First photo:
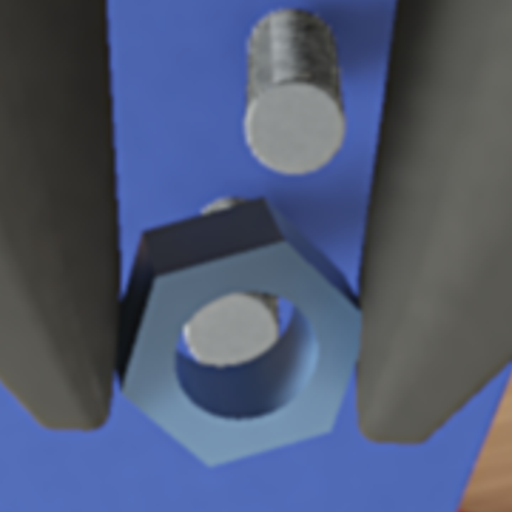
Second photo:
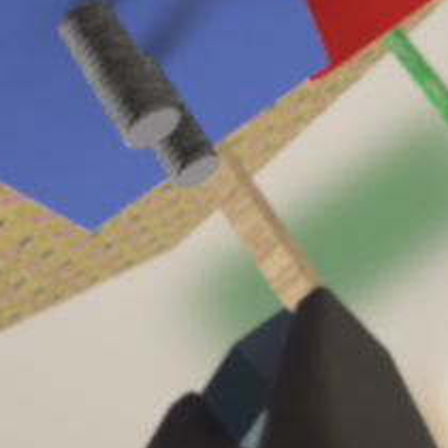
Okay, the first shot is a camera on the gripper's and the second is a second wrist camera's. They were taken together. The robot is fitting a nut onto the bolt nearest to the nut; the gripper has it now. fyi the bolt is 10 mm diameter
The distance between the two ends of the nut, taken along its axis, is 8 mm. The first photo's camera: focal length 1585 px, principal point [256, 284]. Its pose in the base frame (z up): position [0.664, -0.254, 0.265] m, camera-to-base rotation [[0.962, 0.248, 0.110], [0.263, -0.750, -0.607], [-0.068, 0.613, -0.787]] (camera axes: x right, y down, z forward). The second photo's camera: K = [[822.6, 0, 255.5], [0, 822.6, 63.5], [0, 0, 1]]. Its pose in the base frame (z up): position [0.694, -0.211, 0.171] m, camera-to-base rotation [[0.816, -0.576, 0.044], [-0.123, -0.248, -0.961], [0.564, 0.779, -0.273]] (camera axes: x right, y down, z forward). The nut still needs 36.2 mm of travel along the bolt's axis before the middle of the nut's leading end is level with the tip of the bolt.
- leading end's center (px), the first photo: [226, 305]
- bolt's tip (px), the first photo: [295, 128]
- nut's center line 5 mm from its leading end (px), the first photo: [237, 334]
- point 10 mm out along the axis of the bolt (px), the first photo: [297, 166]
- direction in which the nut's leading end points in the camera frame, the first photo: [-0.18, -0.43, 0.89]
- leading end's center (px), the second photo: [251, 354]
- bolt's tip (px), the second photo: [153, 129]
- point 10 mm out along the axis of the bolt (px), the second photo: [184, 178]
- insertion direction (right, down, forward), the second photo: [-0.52, -0.71, 0.48]
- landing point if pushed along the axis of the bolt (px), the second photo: [131, 153]
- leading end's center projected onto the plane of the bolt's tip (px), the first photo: [236, 138]
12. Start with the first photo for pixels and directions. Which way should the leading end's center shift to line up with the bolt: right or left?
right
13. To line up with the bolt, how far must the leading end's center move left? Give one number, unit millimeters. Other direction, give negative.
-5.7
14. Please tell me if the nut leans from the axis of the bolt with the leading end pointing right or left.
left
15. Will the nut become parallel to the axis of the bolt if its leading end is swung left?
no
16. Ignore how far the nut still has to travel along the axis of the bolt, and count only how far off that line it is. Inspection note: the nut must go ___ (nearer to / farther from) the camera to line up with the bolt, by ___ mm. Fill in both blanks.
Nearer to, 1.1 mm
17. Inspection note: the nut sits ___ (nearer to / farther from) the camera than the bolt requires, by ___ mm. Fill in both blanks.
Farther from, 1.1 mm
